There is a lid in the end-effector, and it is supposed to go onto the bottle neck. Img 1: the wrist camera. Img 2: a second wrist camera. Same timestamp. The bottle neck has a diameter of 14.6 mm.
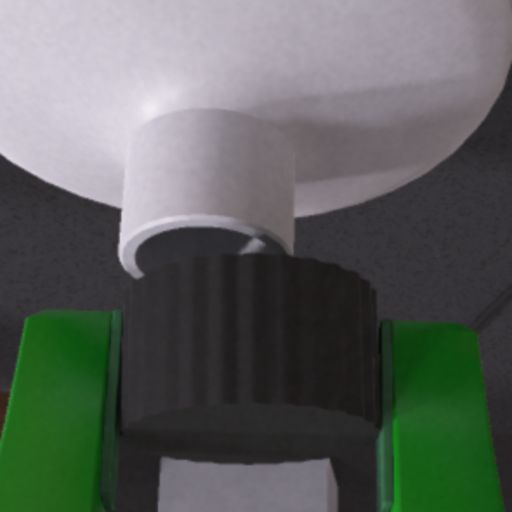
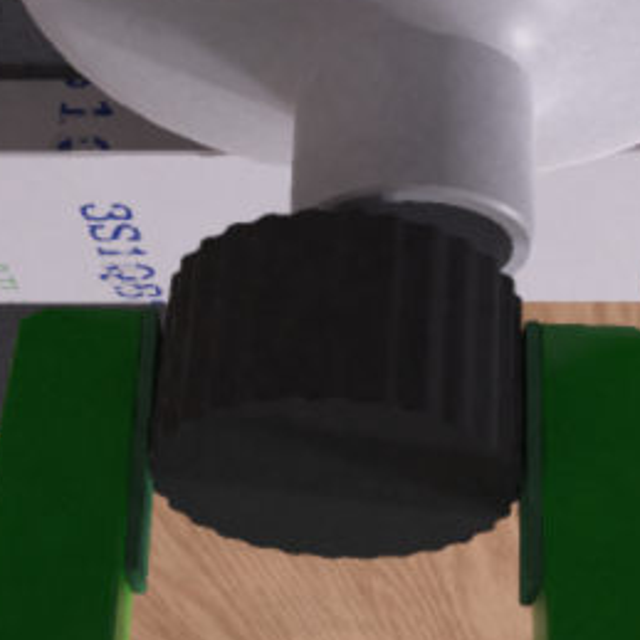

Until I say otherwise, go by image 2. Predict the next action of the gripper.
Swing the lid's rear end 6.5 deg further from the camera, pivoting on its leading end. Move the lid 3.8 mm to the right. Then push it straight on.
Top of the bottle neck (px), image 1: (206, 262)
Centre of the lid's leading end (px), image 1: (250, 300)
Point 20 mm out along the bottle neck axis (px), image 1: (194, 491)
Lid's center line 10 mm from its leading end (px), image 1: (250, 418)
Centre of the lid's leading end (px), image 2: (345, 309)
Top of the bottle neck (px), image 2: (411, 249)
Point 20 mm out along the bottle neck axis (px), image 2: (406, 576)
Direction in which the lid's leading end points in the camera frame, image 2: [0.06, -0.88, 0.47]
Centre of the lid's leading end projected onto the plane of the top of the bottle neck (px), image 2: (347, 251)
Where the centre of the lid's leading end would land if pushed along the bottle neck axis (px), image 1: (251, 260)
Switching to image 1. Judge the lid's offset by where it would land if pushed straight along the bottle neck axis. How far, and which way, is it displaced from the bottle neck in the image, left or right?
3.8 mm right
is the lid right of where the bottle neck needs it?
yes
